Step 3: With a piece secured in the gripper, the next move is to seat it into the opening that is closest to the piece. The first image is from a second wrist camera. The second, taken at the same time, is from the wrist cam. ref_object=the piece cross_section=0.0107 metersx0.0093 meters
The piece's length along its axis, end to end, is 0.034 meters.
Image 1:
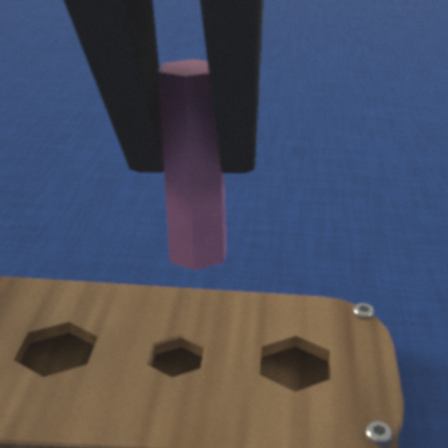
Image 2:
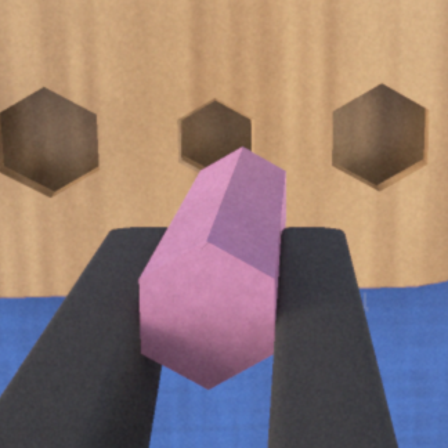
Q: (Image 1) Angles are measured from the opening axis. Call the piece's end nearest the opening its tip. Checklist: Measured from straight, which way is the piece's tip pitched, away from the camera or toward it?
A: The tip is pitched 5° toward the camera.
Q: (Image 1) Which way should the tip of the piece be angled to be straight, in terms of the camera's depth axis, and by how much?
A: Away from the camera, 5°
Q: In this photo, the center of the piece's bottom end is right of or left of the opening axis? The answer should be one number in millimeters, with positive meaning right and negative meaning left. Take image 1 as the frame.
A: +3.7
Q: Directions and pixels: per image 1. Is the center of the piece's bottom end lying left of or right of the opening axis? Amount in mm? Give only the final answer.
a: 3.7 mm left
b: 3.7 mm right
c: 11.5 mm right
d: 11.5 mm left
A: b
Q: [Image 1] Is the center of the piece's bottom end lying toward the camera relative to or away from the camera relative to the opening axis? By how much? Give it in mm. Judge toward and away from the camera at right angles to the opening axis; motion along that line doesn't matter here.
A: toward, 0.6 mm
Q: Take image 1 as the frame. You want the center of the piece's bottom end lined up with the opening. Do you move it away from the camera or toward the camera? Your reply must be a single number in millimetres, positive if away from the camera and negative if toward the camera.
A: +0.6
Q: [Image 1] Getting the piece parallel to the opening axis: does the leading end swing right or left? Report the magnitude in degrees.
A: left, 3°
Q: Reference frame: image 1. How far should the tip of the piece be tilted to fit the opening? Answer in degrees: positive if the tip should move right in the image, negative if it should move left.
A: -3°
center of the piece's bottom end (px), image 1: (198, 254)
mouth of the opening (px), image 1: (177, 355)
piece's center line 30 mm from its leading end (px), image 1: (191, 88)
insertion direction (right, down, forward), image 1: [-0.08, 0.90, 0.42]
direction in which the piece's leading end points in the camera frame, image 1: [-0.01, 0.94, 0.35]
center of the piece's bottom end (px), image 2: (243, 195)
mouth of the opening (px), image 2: (216, 140)
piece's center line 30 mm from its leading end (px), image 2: (213, 297)
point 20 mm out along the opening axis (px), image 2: (209, 186)
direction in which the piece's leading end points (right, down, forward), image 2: [0.00, -0.12, 0.99]
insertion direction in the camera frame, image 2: [-0.07, -0.20, 0.98]
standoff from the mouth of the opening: 22.8 mm
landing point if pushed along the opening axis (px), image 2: (244, 140)
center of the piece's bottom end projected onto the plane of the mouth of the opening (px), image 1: (196, 356)
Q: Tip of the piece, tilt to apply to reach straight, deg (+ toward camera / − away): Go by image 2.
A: 4°
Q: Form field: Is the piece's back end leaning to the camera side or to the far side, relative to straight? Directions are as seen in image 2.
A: The back end leans 4° to the camera side.
